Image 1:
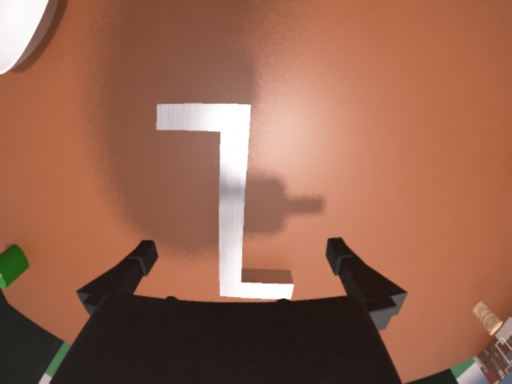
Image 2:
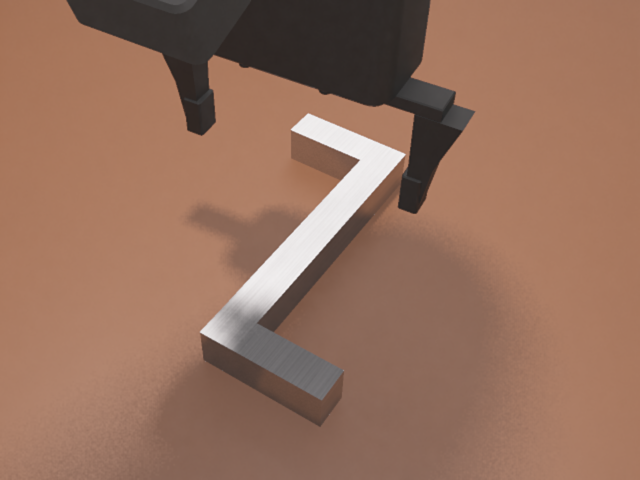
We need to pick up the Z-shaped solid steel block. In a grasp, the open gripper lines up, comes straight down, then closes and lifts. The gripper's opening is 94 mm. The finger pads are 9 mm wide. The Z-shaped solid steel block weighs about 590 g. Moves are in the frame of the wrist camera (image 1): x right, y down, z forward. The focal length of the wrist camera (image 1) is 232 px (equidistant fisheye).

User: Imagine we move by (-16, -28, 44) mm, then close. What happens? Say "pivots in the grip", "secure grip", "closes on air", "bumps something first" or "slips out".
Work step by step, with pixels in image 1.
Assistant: Open fingertips: (159, 197) and (286, 194)
Their height above the table: 7 mm
Way in: clear.
The fingers overlap it by 13 mm from their tips.
Width at the pads: 16 mm
Once gripped, the pads press on it head-on.
Weight: about 590 g
Center of mass: (232, 211), 11 mm horizontally from the middle of where it's gripped
The pads can hold that.
Answer: secure grip

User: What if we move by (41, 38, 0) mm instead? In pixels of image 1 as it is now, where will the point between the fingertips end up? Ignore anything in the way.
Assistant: (310, 310)

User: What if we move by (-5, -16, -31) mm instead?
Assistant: (219, 230)
